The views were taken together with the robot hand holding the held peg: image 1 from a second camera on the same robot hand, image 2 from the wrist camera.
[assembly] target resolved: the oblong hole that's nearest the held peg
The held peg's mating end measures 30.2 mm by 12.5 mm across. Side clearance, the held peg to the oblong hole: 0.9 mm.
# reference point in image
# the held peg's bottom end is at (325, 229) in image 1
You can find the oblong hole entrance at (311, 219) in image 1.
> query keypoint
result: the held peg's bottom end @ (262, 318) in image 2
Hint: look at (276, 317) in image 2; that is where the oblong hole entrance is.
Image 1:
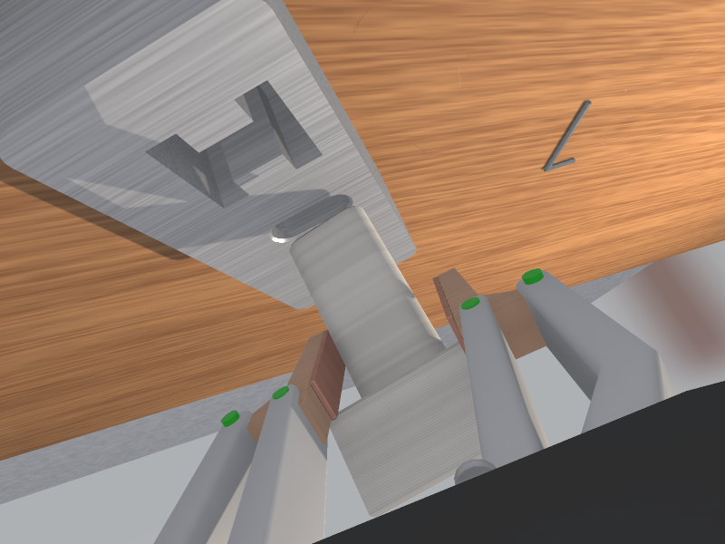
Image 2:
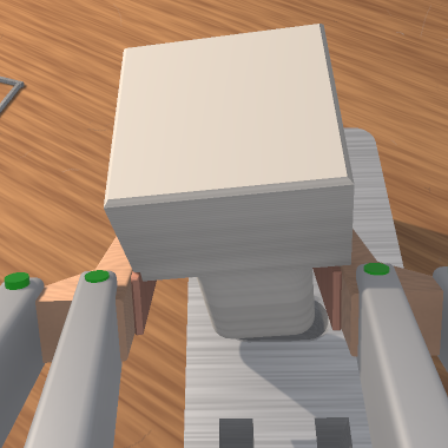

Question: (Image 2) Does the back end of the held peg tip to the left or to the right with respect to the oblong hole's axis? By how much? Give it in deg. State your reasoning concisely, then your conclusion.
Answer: Tip at (262, 318)
50 mm back along its center line: (244, 221)
If it were straight, that would be at (266, 219)
The difference has a component of 21.6 px to the left
At about 4.3 px/mm, that's 21.6 / 4.3 = 5.0 mm
Its back end leans asin(5.0 / 50) = 6° that way, so its tip points to the right
Final answer: left, 6°
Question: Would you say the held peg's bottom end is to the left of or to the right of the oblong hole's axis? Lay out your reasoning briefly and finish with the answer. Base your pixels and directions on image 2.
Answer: Tip at (262, 318), oblong hole at (276, 317)
Gap along the axis ≈ 9.2 mm
Pushed straight in, it lands at (262, 332)
Its miss has a component of 13.3 px to the left
Scale that way ≈ 3.28 px/mm
Offset = 13.3 / 3.28 = 4.1 mm
Final answer: left
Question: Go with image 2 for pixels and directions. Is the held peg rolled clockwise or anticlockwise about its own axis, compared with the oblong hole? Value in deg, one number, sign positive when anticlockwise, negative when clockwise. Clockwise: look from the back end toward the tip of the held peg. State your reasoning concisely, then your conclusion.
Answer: Across its tip, its midline runs from (216, 321) to (309, 315)
Matched to the oblong hole, that would run from (216, 321) to (309, 315)
So it's rolled about 0°
Final answer: 0
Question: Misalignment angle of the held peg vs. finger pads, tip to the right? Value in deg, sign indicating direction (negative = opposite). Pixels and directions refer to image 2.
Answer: 6
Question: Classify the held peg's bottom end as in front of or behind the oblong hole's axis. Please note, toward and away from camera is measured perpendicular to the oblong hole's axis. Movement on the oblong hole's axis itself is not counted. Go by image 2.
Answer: in front
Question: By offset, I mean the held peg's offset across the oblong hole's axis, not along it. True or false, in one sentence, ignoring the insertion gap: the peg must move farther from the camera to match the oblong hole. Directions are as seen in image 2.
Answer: True, it must move farther from the camera.
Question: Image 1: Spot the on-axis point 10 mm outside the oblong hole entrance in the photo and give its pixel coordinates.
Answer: (320, 241)
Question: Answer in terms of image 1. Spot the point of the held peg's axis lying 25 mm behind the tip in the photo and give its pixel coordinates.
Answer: (356, 287)
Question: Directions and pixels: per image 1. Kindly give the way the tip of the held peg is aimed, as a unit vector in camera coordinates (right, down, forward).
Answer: [-0.45, -0.81, 0.39]
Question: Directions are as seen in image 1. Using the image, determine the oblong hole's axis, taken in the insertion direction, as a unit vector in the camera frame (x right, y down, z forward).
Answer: [-0.36, -0.85, 0.38]
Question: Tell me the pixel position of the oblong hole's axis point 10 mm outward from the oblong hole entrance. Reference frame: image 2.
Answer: (277, 301)
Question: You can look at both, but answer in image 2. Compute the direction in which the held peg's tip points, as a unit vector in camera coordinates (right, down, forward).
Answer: [0.16, 0.63, 0.76]
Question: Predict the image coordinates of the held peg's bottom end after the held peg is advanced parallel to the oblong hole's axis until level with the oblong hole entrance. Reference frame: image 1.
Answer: (316, 208)
